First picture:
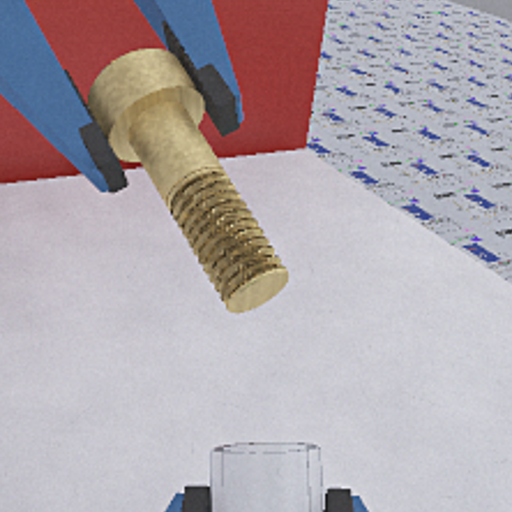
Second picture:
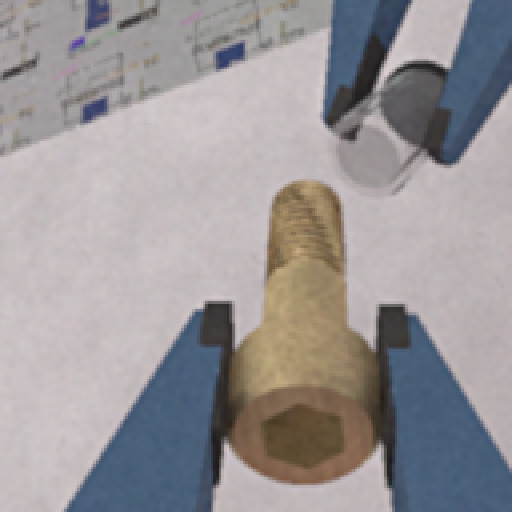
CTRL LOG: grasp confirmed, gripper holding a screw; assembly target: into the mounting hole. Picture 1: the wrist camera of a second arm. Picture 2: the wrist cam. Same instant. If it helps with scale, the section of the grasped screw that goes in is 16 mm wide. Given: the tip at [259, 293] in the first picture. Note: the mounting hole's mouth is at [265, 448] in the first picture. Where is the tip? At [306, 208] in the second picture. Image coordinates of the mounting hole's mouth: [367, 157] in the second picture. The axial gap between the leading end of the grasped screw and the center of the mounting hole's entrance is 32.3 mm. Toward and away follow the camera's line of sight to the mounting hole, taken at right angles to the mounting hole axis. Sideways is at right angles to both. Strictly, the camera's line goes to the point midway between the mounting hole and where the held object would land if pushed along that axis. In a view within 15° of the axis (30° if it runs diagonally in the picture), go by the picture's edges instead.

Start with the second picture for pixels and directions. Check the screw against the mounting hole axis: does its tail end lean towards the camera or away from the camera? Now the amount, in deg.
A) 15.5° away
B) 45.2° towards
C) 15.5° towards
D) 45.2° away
C
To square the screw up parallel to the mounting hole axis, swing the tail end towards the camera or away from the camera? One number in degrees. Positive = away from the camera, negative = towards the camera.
+15.5
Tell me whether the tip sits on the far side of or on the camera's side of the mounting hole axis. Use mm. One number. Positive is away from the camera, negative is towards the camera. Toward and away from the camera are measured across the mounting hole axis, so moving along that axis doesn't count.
-1.6
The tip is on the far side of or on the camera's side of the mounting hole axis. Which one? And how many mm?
camera's side, 1.6 mm
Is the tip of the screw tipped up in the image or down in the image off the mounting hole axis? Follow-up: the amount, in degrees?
up, 24.2°
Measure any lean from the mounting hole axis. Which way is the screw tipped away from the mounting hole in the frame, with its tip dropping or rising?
rising
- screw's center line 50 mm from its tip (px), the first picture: [155, 121]
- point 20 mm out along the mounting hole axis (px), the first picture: [262, 352]
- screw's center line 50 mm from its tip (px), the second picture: [304, 378]
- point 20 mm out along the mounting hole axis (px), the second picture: [330, 191]
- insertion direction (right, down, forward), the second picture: [0.48, -0.33, 0.81]
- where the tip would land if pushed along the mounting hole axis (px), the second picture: [369, 151]
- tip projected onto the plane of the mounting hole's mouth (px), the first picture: [263, 447]
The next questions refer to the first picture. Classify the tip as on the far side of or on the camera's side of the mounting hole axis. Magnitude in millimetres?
camera's side, 1.7 mm
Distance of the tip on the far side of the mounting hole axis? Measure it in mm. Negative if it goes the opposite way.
-1.7
